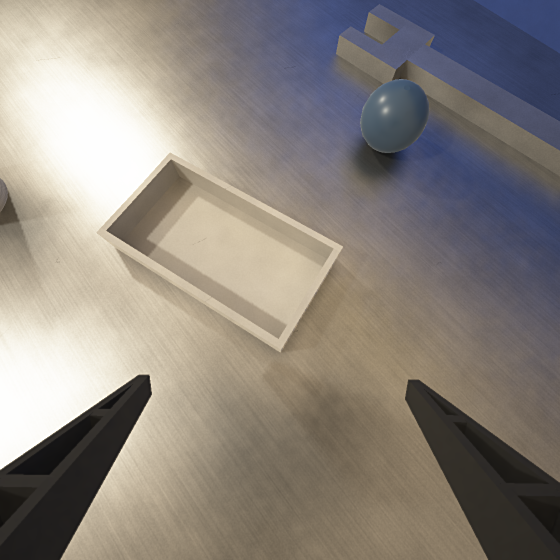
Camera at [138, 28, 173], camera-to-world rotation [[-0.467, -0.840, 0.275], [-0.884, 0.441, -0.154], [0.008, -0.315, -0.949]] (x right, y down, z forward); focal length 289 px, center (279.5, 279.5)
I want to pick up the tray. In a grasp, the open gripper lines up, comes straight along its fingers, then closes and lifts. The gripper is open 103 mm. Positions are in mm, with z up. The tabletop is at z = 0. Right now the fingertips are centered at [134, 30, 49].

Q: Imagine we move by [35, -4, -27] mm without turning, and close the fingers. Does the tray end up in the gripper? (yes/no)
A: no

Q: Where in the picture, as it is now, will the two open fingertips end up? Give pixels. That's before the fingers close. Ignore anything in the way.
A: [157, 317] and [352, 320]

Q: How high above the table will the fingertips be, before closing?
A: 22 mm

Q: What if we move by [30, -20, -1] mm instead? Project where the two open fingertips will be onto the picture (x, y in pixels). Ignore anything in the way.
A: [170, 298] and [401, 302]
